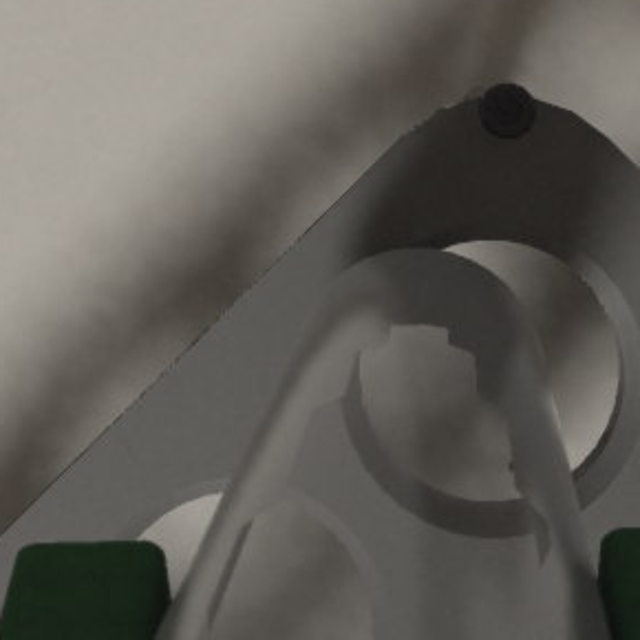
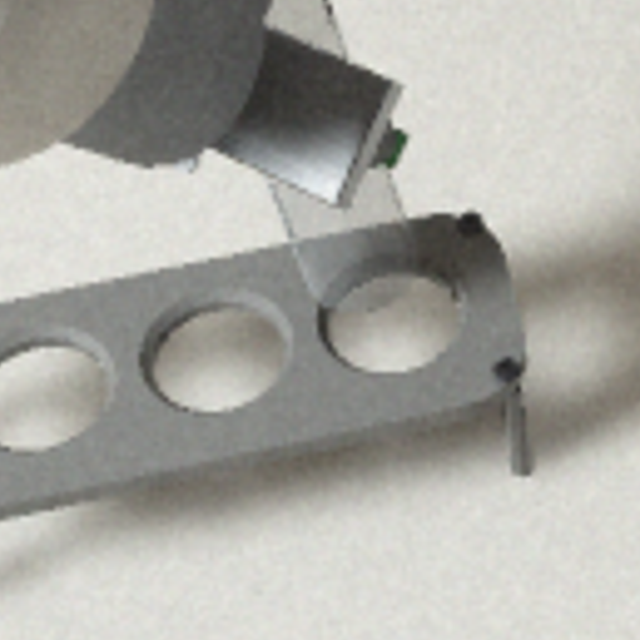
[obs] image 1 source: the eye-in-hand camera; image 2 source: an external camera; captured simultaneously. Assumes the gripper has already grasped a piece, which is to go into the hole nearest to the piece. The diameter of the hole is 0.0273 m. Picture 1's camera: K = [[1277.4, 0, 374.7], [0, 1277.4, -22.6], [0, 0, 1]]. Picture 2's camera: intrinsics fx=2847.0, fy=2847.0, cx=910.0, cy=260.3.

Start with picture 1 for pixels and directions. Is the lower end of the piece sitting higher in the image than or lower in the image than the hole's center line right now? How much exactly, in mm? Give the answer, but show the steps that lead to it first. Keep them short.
Tip at (419, 370), hole at (493, 379)
Gap along the axis ≈ 7.7 mm
Pushed straight in, it lands at (417, 353)
Its miss has a component of 25.8 px toward the top of the picture
Scale that way ≈ 10.1 px/mm
Offset = 25.8 / 10.1 = 2.6 mm
Answer: 2.6 mm higher

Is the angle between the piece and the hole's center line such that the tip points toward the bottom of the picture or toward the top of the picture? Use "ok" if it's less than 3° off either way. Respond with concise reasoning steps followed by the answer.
Tip at (419, 370)
50 mm back along its center line: (391, 631)
If it were straight, that would be at (440, 566)
The difference has a component of 65.9 px toward the bottom of the picture
At about 18.46 px/mm, that's 65.9 / 18.46 = 3.6 mm
Its rear end leans asin(3.6 / 50) = 4° that way, so its tip points toward the top of the picture
Answer: up

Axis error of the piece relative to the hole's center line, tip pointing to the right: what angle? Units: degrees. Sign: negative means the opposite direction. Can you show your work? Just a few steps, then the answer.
Tip at (419, 370)
50 mm back along its center line: (391, 631)
If it were straight, that would be at (440, 566)
The difference has a component of 48.7 px to the left
At about 17.8 px/mm, that's 48.7 / 17.8 = 2.7 mm
Its rear end leans asin(2.7 / 50) = 3° that way, so its tip points to the right
Answer: +3

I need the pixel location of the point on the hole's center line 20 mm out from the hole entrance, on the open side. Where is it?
(512, 432)

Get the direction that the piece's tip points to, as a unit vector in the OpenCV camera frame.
[0.07, 0.01, 1.00]

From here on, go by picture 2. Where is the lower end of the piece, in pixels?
(364, 268)

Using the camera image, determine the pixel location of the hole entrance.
(392, 313)

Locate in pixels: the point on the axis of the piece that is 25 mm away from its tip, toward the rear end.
(336, 198)

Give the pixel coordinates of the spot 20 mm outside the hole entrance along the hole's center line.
(379, 256)

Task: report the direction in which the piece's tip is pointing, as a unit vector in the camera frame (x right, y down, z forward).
[0.06, 0.56, 0.83]

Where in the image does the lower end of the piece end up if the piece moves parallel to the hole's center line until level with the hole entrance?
(369, 289)
